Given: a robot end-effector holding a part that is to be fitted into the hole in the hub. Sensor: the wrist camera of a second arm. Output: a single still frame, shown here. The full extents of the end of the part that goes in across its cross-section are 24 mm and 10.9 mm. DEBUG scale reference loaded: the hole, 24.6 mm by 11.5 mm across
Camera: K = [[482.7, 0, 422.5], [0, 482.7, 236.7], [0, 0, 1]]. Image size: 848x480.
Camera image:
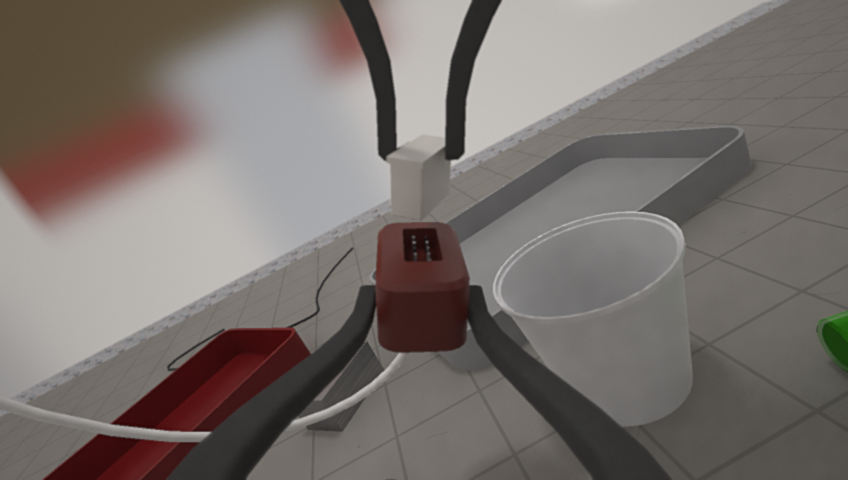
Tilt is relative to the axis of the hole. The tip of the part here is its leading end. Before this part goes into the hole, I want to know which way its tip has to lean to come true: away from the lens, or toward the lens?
Toward the lens
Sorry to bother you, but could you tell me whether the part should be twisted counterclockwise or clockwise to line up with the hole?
Counterclockwise
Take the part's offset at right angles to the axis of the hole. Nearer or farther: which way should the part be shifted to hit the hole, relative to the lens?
Nearer
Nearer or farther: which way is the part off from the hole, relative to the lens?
Farther
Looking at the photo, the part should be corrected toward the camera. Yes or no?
Yes
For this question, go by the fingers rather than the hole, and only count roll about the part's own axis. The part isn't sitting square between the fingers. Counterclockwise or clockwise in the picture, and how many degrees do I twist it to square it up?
Counterclockwise, 27°
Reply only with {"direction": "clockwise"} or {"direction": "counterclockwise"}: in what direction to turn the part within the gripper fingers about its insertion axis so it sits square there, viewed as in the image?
{"direction": "counterclockwise"}
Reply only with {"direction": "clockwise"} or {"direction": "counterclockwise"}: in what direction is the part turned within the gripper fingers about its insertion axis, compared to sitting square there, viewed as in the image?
{"direction": "clockwise"}
